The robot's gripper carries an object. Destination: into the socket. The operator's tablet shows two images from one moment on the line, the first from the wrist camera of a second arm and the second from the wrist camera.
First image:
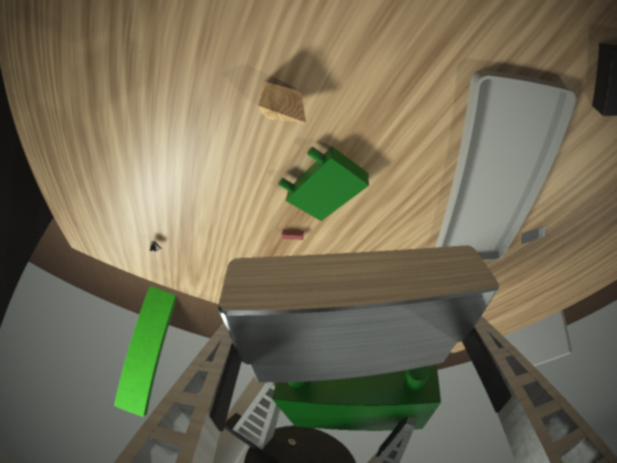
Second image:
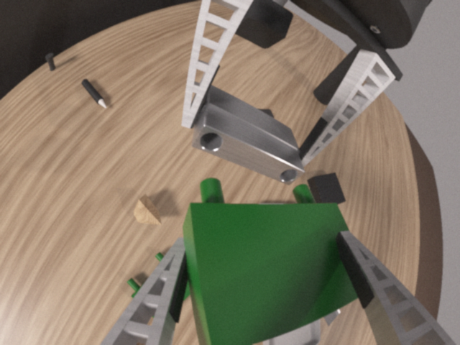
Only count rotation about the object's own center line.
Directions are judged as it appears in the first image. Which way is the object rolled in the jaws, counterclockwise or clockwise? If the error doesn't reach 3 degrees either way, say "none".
counterclockwise
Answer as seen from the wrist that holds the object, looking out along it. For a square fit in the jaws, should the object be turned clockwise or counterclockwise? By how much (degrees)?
counterclockwise, 22 degrees
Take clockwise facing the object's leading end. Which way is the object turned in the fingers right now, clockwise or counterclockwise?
counterclockwise
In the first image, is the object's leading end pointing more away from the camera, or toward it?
toward
